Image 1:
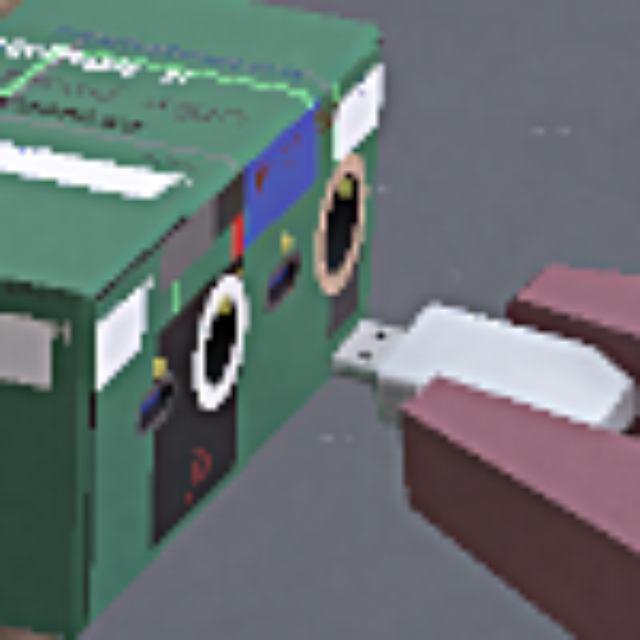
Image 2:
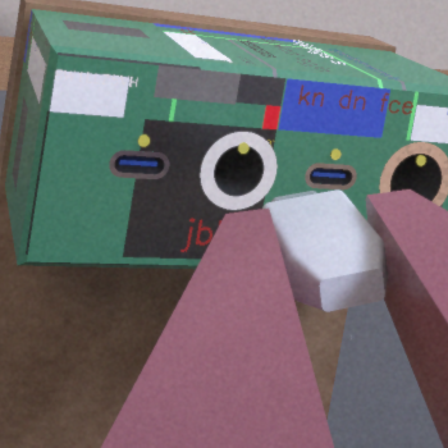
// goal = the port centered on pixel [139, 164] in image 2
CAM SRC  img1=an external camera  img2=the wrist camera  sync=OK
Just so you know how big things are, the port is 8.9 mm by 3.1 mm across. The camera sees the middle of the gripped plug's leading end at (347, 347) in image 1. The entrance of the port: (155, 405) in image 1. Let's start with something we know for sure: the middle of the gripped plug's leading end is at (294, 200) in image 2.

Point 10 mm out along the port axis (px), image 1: (245, 423)
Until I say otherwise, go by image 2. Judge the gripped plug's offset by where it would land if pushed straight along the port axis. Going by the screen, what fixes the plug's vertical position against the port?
Bring it higher
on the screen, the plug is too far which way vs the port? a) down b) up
a
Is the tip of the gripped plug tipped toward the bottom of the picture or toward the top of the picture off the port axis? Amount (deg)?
Down, 1.6 deg
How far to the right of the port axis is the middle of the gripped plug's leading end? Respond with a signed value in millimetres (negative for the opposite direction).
24
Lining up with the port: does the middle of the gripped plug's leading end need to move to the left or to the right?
Left
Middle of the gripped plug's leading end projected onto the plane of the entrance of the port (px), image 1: (240, 326)
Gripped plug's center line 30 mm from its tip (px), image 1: (597, 414)
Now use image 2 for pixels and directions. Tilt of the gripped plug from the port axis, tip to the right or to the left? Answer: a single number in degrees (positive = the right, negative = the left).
8.9
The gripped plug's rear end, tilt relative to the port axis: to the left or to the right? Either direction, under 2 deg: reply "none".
Left
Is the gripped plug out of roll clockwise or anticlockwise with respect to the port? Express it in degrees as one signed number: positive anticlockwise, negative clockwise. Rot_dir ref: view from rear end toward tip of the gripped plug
16.9
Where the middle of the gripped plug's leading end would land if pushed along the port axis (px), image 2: (268, 175)
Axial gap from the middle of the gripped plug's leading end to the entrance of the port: 12 mm
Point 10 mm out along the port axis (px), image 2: (152, 185)
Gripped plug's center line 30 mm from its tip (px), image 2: (347, 281)
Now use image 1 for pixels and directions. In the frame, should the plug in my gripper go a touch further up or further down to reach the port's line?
down
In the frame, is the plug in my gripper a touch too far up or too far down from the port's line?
up
